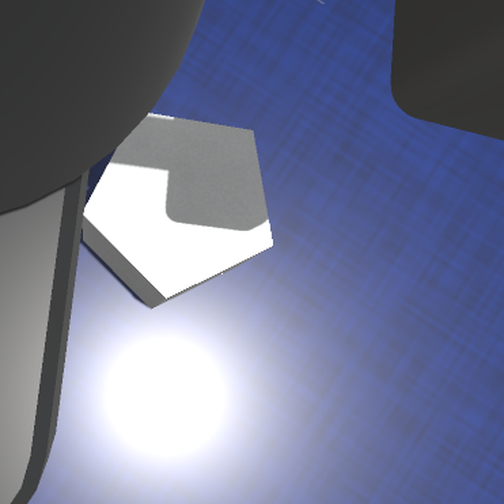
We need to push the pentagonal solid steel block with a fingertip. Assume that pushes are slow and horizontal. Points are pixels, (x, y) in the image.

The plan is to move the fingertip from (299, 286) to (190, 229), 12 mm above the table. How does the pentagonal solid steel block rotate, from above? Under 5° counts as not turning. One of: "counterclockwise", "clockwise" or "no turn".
no turn
